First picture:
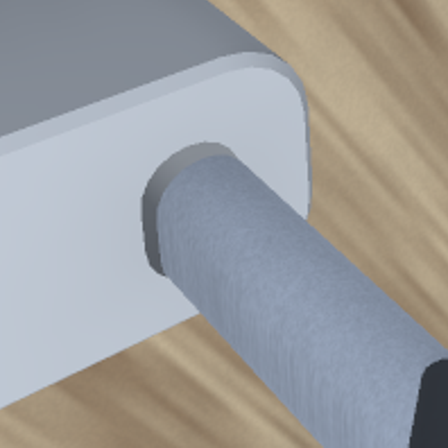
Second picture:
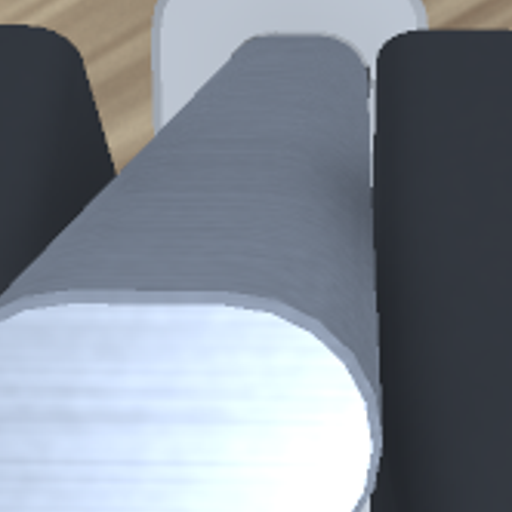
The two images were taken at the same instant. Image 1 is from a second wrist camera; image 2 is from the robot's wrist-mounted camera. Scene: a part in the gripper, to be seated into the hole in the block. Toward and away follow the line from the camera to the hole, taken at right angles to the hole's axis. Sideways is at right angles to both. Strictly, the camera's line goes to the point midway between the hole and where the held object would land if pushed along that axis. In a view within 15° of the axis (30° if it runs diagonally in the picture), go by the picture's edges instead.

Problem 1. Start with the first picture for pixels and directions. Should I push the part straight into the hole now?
Yes. It's lined up and straight, so guide it straight in.
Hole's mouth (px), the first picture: (193, 210)
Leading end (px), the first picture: (204, 219)
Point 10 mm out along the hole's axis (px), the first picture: (243, 260)
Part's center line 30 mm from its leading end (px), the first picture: (372, 387)
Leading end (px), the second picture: (296, 84)
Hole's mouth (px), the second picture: (297, 83)
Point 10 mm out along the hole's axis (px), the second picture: (291, 97)
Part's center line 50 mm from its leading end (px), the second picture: (248, 202)
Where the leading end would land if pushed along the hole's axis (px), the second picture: (297, 81)
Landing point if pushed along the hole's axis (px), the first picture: (195, 210)
